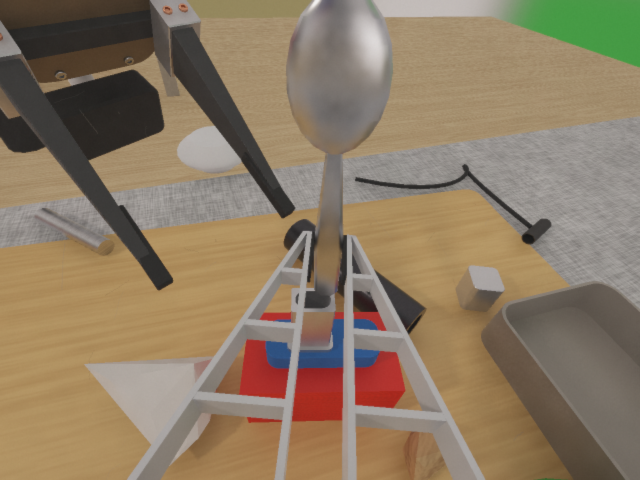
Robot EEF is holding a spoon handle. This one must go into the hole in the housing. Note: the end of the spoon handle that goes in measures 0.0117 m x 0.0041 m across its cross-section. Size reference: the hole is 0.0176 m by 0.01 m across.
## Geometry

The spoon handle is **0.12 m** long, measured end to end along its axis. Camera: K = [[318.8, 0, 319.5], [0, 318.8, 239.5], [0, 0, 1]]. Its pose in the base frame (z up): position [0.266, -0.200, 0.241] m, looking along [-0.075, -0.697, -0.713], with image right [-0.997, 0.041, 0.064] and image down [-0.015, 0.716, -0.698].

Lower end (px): x=325, y=293
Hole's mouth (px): x=313, y=299
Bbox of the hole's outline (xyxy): [295, 291, 331, 308]
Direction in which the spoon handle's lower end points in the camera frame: [-0.02, 0.68, 0.73]
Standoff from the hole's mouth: 1.8 mm
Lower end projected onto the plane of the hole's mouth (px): x=325, y=295
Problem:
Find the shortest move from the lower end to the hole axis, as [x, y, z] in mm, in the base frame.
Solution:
[6.0, 2.4, 0.0]
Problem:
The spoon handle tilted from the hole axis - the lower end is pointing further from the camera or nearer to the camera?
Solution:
Further
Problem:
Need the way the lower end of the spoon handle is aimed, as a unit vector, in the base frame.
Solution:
[-0.04, -0.03, -1.00]
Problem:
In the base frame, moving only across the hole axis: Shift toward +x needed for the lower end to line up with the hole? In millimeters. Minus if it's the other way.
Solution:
6.0
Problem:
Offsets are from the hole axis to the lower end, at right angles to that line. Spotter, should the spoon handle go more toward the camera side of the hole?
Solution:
Yes
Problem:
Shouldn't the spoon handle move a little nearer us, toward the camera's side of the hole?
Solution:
Yes
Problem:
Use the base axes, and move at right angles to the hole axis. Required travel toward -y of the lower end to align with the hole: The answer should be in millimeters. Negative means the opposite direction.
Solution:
-2.4
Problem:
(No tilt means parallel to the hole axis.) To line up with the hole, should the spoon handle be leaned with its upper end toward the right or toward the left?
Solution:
Its upper end should be leaned toward the right.
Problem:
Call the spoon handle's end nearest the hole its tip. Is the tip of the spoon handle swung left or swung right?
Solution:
It's swung right.
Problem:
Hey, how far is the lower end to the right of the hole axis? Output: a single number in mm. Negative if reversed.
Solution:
5.7
